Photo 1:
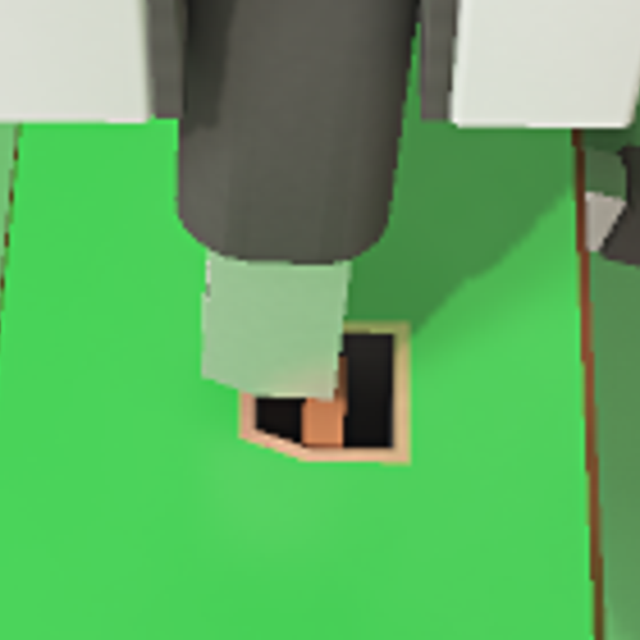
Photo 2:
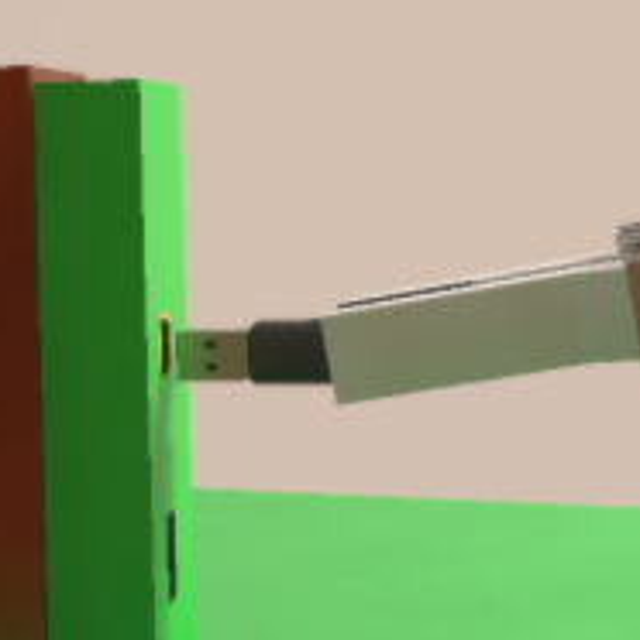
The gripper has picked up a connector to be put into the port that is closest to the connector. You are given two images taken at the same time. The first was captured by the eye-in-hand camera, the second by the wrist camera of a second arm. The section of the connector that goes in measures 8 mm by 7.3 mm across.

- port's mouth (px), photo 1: (324,390)
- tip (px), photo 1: (267,343)
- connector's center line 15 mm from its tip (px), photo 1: (286,157)
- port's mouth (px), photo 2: (165,345)
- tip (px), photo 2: (181,354)
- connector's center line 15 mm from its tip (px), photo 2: (273,352)
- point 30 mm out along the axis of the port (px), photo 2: (354,340)
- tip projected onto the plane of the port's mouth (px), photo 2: (169,354)
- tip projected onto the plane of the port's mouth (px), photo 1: (267,364)
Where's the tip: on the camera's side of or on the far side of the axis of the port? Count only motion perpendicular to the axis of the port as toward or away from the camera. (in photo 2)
far side
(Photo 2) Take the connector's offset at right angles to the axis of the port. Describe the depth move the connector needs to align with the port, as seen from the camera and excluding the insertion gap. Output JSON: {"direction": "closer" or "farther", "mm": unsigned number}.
{"direction": "closer", "mm": 3.4}
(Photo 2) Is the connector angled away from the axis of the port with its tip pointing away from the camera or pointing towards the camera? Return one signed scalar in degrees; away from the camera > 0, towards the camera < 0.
4
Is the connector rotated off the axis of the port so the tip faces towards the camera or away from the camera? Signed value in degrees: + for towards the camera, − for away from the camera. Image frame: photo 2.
-4
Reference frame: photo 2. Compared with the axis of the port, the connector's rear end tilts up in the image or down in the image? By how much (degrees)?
0 degrees
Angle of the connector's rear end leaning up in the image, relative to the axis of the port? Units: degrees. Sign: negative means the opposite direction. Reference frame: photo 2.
0
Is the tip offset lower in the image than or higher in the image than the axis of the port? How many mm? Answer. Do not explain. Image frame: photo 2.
1.5 mm lower
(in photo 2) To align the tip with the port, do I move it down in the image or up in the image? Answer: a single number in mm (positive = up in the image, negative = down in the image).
1.5
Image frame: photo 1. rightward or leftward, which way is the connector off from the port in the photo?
leftward
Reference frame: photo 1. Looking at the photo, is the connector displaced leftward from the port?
Yes
